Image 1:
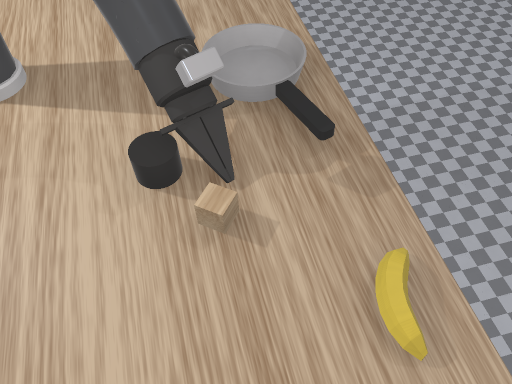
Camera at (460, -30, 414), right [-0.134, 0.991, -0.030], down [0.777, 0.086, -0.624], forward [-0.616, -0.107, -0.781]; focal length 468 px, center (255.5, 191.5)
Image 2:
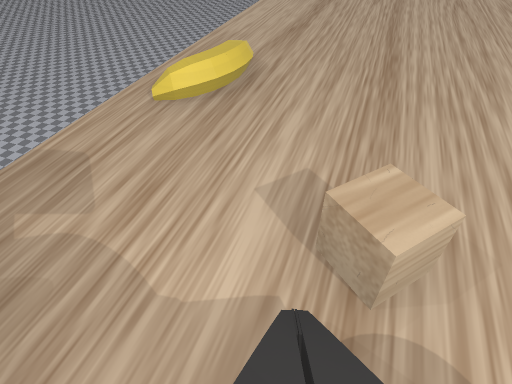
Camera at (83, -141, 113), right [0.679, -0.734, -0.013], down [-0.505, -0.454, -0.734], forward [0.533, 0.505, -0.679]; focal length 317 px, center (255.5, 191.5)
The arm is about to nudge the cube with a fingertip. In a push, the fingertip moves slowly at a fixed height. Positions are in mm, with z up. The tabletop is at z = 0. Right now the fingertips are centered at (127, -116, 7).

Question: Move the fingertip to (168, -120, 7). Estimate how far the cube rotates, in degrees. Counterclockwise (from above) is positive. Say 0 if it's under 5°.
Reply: 0
